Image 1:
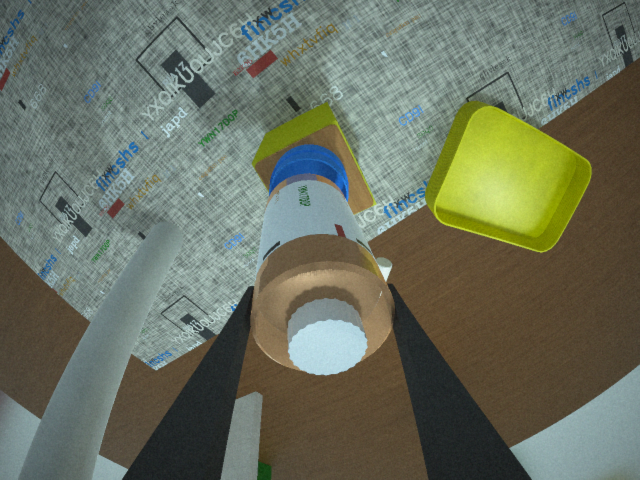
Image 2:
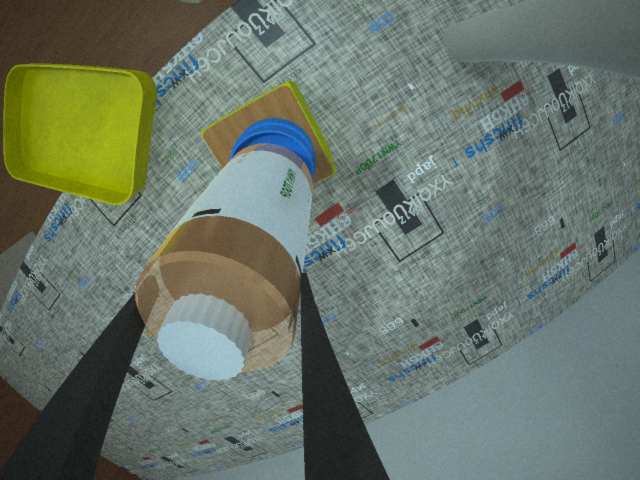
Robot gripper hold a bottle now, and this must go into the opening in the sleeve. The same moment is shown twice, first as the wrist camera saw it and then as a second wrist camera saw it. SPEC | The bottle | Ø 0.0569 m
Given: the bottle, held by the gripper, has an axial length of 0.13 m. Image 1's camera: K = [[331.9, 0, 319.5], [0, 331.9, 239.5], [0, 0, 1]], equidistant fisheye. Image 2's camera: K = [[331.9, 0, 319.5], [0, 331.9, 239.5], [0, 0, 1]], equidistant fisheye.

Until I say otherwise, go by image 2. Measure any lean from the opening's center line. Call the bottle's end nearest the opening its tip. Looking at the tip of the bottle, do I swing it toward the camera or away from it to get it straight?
Away

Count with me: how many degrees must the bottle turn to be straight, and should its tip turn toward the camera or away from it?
3 degrees, away from the camera.

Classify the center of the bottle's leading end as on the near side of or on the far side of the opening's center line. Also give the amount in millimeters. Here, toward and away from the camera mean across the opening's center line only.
1.1 mm to the near side

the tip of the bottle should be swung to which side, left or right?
left

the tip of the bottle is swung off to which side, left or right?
right
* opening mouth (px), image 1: x=308, y=196
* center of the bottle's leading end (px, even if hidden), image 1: x=306, y=212
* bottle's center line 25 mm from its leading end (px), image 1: x=308, y=227
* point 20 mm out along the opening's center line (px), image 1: x=307, y=206
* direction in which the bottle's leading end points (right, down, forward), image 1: [-0.09, -0.44, 0.89]
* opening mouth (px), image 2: x=270, y=173
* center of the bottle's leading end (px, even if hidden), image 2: x=267, y=186
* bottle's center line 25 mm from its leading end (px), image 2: x=260, y=203
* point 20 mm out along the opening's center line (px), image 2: x=267, y=183
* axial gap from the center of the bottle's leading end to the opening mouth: 28.5 mm
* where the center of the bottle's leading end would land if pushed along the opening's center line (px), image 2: x=271, y=171
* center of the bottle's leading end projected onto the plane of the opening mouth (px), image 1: x=307, y=197

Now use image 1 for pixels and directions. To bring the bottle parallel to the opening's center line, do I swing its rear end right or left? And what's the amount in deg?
5° left
